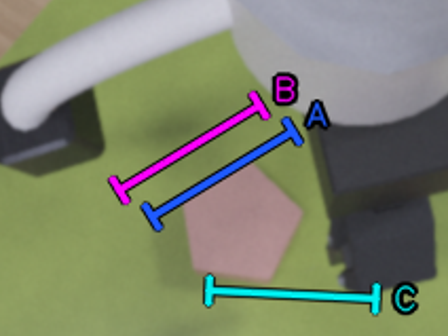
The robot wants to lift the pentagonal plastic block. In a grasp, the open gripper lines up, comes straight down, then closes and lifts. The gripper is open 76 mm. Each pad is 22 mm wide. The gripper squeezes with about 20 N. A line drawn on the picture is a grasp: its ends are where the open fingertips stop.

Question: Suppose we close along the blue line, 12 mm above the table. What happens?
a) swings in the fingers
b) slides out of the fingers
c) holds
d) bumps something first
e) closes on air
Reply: c
